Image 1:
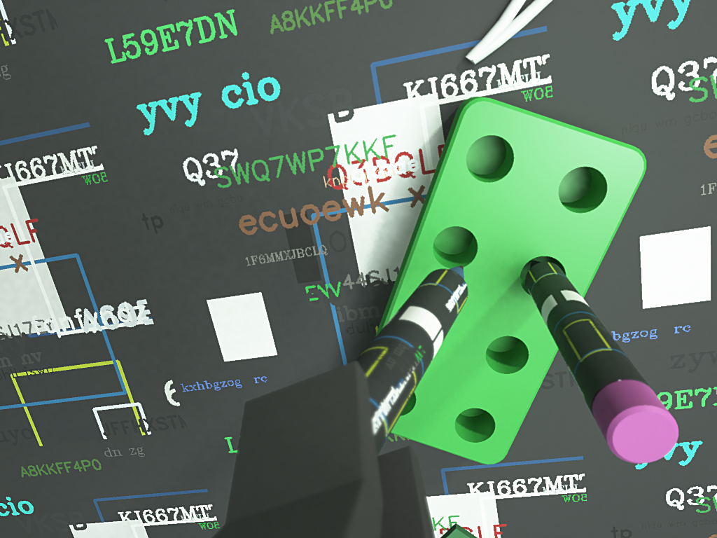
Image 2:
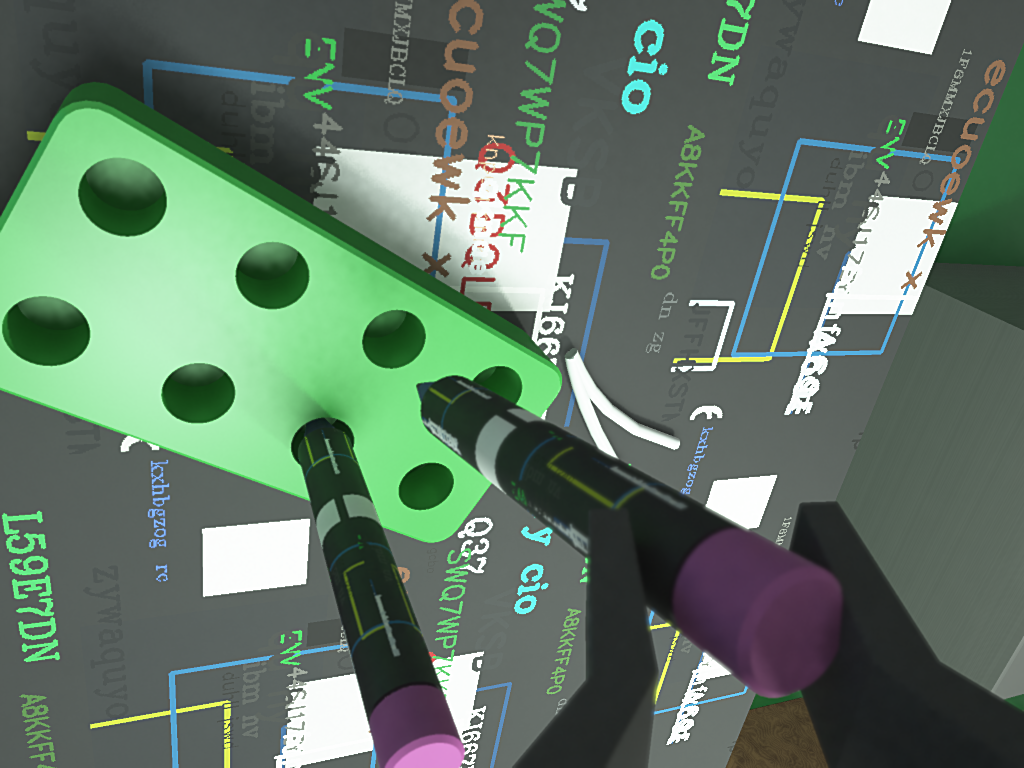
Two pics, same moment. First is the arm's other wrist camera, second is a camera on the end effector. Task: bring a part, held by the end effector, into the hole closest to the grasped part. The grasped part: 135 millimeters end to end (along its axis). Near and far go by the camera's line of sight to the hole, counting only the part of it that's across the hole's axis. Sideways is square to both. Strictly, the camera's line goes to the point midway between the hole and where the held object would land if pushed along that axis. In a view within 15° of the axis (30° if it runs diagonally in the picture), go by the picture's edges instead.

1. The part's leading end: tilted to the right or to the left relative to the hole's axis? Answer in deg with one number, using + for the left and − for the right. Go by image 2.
+10

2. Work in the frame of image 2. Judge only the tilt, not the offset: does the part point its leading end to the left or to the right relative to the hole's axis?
left

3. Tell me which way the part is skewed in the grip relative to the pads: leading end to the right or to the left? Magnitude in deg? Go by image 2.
left, 24°

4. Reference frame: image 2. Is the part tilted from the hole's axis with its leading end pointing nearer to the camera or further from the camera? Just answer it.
further

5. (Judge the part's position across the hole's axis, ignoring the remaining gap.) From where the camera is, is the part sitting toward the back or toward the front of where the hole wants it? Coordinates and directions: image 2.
back

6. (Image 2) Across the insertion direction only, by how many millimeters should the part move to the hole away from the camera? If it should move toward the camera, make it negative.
-1 mm
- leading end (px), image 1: (461, 267)
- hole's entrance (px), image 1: (455, 247)
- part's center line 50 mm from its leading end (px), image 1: (424, 319)
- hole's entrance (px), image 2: (394, 339)
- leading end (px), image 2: (418, 385)
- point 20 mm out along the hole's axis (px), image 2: (412, 371)
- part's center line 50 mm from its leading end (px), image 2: (494, 435)
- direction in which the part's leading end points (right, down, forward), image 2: [-0.41, -0.20, 0.89]
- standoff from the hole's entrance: 27 mm
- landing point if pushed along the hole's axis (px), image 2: (394, 342)
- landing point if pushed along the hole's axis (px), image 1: (457, 247)
